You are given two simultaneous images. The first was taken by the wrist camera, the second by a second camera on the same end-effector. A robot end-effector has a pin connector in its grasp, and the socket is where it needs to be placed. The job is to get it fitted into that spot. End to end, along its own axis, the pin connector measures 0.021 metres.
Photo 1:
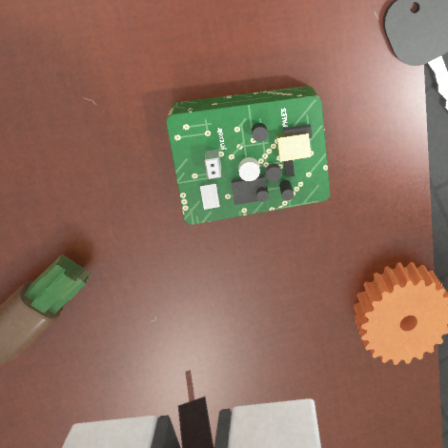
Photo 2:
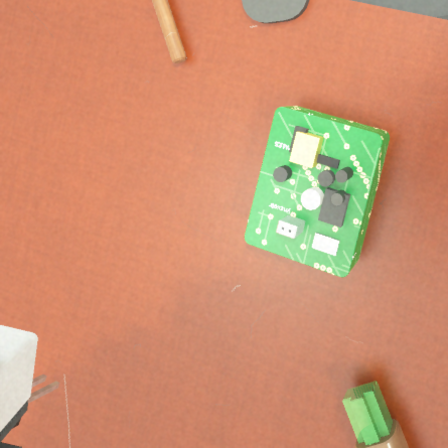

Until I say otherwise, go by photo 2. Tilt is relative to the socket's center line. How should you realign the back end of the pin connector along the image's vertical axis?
Tilt it down

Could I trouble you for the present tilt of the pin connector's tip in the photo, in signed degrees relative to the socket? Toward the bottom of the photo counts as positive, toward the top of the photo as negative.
+9°

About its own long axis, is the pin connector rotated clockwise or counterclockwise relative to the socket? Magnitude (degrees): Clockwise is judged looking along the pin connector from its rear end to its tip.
clockwise, 2°

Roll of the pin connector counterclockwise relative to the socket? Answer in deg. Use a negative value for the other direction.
-2

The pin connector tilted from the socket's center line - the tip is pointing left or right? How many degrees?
left, 1°

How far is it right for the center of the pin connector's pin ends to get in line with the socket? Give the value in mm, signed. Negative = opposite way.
+3.0

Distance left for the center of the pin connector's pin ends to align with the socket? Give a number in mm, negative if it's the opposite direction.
-3.0

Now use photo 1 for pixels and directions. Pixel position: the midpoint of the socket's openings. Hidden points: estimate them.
(212, 169)

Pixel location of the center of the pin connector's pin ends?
(189, 379)

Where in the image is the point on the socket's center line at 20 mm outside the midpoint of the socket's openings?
(211, 197)

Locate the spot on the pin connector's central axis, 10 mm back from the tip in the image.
(196, 433)

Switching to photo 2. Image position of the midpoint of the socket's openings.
(286, 229)

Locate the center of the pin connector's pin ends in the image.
(50, 380)

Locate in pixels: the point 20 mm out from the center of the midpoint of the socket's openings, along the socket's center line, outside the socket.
(259, 248)

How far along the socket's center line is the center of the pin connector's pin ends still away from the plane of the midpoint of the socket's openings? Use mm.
88.5 mm

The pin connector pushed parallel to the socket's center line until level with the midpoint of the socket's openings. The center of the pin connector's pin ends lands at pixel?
(277, 229)

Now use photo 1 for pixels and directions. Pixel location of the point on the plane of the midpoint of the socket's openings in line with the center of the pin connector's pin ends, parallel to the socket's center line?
(208, 160)
